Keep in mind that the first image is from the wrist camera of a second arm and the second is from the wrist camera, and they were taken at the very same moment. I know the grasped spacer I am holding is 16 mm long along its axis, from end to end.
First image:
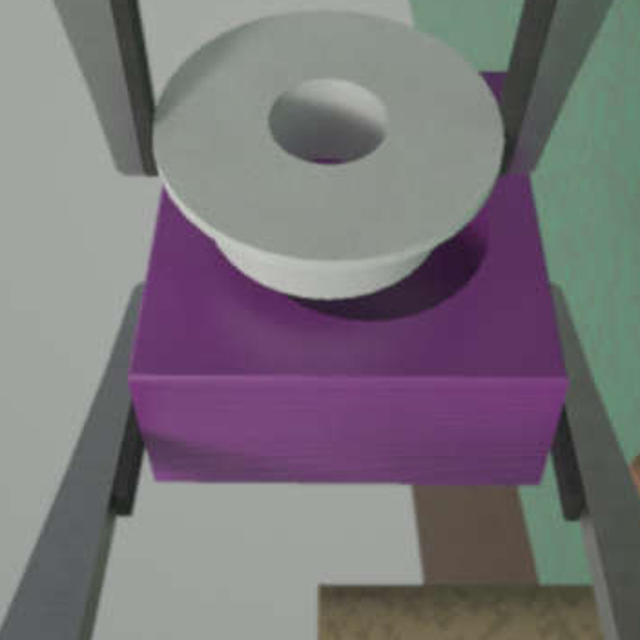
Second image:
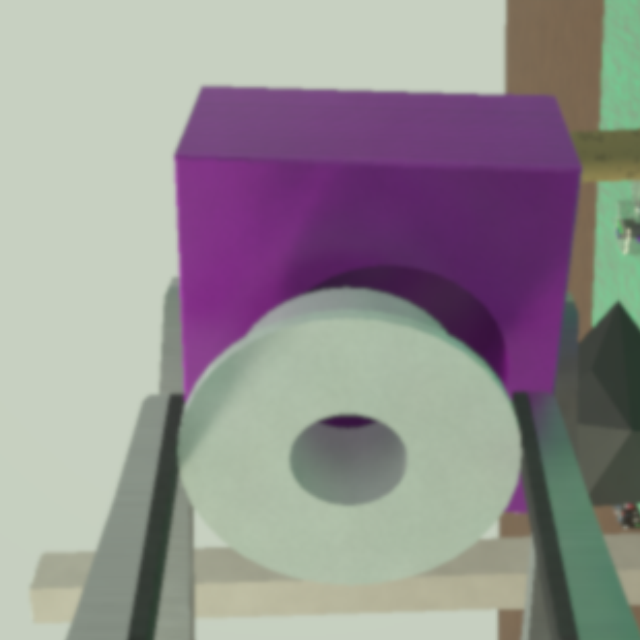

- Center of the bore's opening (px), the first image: (367, 219)
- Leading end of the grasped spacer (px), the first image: (325, 199)
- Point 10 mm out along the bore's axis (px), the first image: (368, 173)
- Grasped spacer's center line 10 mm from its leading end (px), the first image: (327, 152)
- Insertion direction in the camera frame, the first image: [0.02, 0.73, 0.68]
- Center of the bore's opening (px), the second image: (388, 368)
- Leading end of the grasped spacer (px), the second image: (347, 386)
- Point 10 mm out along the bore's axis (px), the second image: (388, 408)
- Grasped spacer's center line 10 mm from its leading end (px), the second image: (347, 430)
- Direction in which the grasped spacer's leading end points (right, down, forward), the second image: [0.03, -0.46, 0.89]
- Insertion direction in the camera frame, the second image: [0.07, -0.43, 0.90]
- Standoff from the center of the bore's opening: 0.005 m
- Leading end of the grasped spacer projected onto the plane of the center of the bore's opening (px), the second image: (348, 367)
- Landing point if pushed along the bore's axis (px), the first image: (326, 220)
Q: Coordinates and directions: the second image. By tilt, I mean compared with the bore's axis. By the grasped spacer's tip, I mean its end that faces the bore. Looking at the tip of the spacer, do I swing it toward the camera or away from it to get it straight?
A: Away
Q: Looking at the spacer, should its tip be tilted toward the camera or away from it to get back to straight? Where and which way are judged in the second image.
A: away
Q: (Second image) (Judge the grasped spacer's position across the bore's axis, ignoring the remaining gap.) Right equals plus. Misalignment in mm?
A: -6 mm
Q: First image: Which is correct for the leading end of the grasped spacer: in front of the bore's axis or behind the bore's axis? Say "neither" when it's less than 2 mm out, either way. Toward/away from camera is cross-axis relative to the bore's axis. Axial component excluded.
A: neither
